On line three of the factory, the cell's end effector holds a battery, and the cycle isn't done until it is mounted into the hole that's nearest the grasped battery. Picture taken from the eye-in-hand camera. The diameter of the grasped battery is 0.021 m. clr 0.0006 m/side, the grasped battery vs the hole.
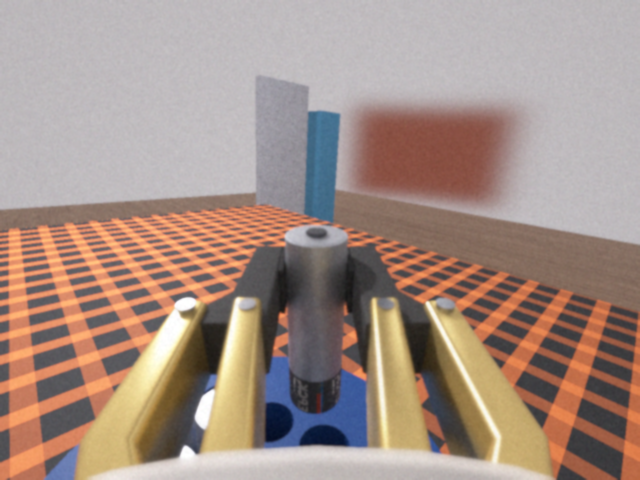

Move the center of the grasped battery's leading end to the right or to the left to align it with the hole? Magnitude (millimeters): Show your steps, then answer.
Tip at (315, 392), hole at (324, 446)
Gap along the axis ≈ 25.3 mm
Pushed straight in, it lands at (312, 439)
Its miss has a component of 12.8 px to the left
Scale that way ≈ 2.31 px/mm
Offset = 12.8 / 2.31 = 5.5 mm
Answer: right, 5.5 mm

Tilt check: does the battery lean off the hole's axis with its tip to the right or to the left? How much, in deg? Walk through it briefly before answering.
Tip at (315, 392)
50 mm back along its center line: (316, 286)
If it were straight, that would be at (321, 281)
The difference has a component of 4.8 px to the left
At about 2.75 px/mm, that's 4.8 / 2.75 = 1.7 mm
Its rear end leans asin(1.7 / 50) = 2° that way, so its tip points to the right
Answer: right, 2°

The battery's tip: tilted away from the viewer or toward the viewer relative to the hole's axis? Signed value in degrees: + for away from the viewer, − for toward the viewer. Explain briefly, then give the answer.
If it were straight, the battery would be seen about 47° from end-on
It's seen about 43° from end-on
Its rear end leans 47 - 43 = 4° toward the viewer, so its tip points away from the viewer
Answer: 4

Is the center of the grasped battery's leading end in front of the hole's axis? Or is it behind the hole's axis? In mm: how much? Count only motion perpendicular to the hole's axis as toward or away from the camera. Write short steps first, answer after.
Tip at (315, 392), hole at (324, 446)
Gap along the axis ≈ 25.3 mm
Pushed straight in, it lands at (312, 439)
Its miss has a component of 5.9 px away from the viewer
Scale that way ≈ 2.1 px/mm
Offset = 5.9 / 2.1 = 2.8 mm
Answer: behind, 2.8 mm

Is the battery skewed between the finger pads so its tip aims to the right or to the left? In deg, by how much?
0°

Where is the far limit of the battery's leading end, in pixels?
(316, 373)

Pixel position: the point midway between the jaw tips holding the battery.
(316, 266)

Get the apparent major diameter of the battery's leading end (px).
50 px

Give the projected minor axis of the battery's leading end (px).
41 px

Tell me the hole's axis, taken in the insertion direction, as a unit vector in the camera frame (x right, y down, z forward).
[-0.05, 0.96, 0.29]

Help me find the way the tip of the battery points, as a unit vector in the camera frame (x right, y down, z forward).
[-0.01, 0.93, 0.36]
